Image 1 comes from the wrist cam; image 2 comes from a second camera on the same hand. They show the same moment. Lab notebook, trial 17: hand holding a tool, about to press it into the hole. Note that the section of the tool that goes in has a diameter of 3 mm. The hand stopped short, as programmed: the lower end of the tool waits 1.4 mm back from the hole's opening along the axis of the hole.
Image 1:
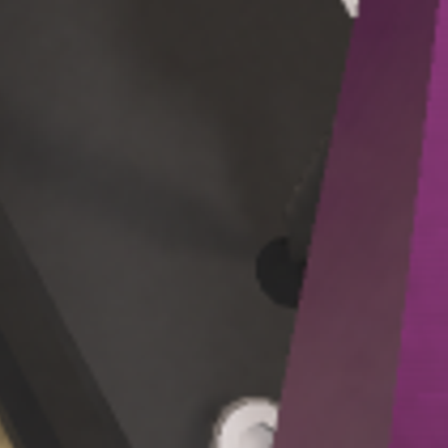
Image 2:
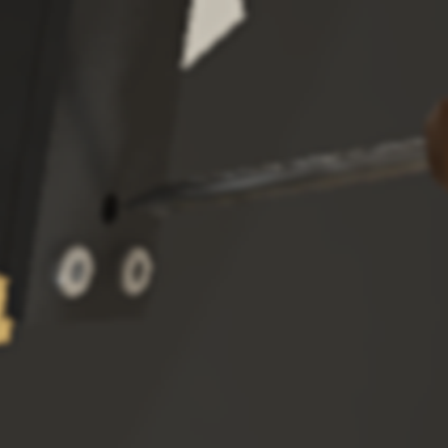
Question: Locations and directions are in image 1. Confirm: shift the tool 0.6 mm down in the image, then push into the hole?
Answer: No. Swing the tool's tail end 18° down in the image, pivoting on its leading end. Then make that move, and slide it straight in.
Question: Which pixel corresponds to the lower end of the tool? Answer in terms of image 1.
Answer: (295, 257)
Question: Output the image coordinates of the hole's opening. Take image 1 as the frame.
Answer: (288, 272)
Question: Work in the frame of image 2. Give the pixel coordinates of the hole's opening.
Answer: (109, 209)
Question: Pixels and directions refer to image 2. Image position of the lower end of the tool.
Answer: (123, 205)
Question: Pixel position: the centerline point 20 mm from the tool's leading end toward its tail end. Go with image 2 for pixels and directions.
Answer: (306, 176)
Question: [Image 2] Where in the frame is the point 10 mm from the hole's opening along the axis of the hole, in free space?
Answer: (193, 225)
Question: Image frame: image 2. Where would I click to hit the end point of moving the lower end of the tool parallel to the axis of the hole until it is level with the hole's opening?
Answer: (112, 203)
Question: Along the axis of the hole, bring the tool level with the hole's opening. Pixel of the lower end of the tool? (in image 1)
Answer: (286, 259)
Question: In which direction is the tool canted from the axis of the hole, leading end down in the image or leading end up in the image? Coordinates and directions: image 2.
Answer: Down
